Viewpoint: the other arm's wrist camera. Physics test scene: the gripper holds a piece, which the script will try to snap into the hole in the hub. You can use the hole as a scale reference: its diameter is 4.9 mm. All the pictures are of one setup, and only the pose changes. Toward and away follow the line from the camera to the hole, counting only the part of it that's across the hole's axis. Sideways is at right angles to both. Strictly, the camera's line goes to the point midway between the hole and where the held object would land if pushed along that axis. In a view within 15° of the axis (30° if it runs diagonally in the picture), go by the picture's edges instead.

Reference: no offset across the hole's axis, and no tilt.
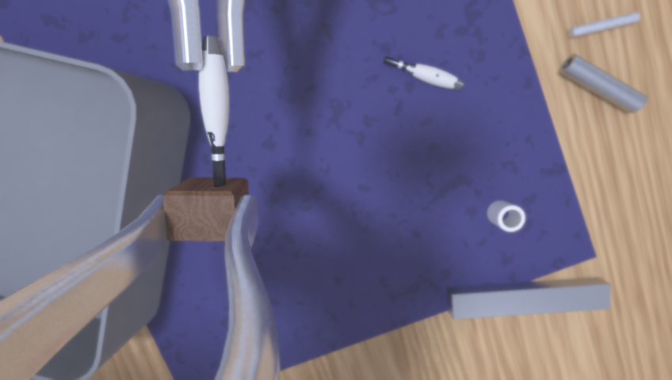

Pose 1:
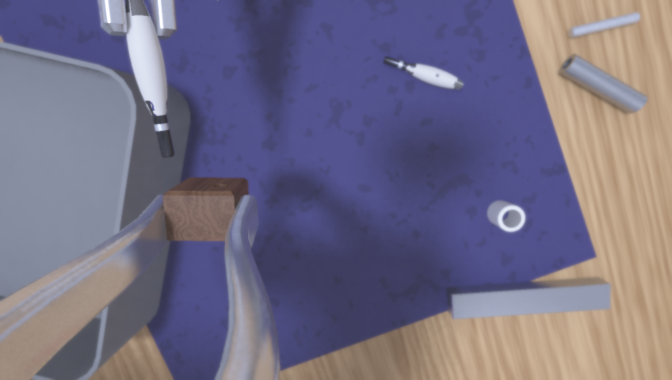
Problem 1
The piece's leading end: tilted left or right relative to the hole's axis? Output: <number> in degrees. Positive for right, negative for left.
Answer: 6

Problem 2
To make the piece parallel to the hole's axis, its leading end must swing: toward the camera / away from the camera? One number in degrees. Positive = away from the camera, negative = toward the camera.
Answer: -2

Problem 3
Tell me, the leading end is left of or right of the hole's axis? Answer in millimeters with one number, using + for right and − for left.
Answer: -16.5

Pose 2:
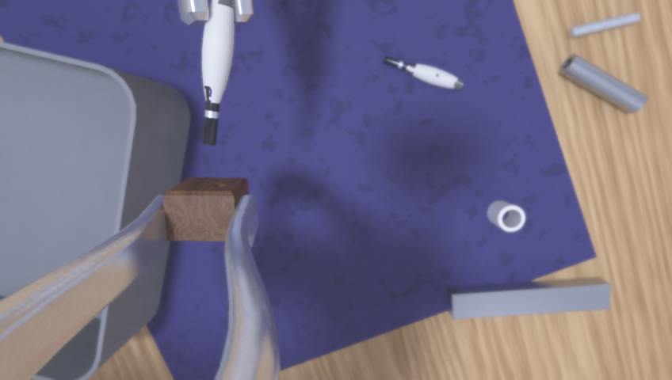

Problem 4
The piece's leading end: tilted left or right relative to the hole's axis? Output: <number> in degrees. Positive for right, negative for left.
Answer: -9

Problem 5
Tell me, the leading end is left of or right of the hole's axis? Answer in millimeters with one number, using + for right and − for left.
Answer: -2.8

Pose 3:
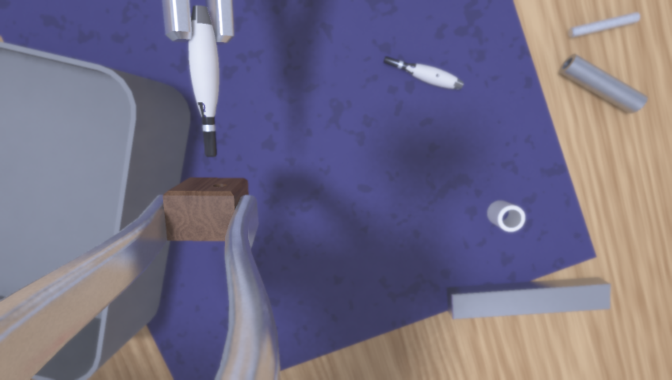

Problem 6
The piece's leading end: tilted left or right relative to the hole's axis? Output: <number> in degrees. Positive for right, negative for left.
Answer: 0

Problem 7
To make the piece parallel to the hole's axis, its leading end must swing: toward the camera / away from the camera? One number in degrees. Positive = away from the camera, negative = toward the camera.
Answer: 0

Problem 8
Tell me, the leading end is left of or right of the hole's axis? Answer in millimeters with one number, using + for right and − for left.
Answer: -2.4

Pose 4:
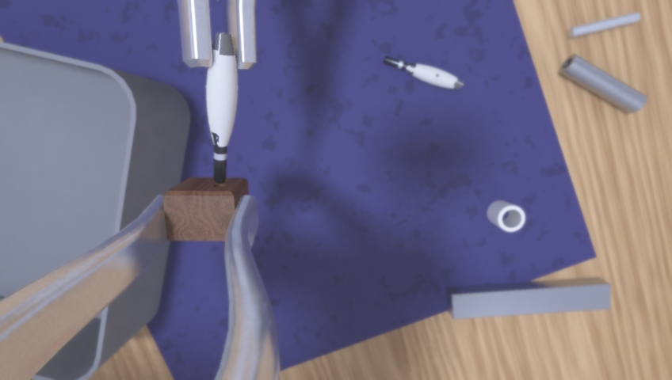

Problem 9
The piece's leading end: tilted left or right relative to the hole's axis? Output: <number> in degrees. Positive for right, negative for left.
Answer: -4

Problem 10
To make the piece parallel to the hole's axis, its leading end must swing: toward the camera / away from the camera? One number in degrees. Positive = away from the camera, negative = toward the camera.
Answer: -15

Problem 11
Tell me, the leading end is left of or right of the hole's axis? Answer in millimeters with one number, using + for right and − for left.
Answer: 0.0

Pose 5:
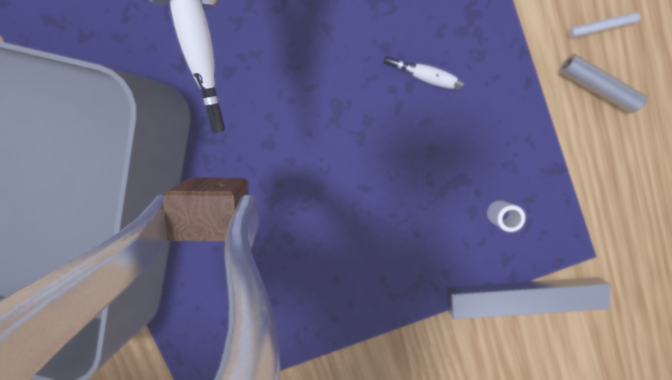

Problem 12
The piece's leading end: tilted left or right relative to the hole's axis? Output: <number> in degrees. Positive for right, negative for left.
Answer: 11

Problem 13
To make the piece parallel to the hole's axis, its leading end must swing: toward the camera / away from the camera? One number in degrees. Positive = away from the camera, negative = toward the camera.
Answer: -3

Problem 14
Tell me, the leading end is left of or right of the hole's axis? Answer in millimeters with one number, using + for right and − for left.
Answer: 0.8

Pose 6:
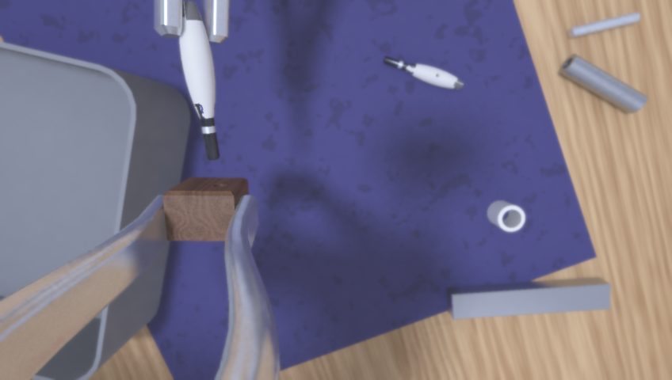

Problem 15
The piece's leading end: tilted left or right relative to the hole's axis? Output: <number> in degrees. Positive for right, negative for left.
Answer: 5

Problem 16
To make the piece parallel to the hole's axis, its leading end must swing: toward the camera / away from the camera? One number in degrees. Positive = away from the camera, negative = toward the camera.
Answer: -1

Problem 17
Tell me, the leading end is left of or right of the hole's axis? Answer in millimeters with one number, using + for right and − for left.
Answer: -1.6
